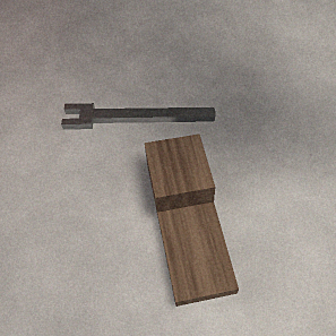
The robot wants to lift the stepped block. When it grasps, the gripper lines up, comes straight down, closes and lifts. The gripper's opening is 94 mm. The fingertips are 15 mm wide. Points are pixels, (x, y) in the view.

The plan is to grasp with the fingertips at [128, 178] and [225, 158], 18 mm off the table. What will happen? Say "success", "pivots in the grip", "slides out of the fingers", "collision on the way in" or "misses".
success
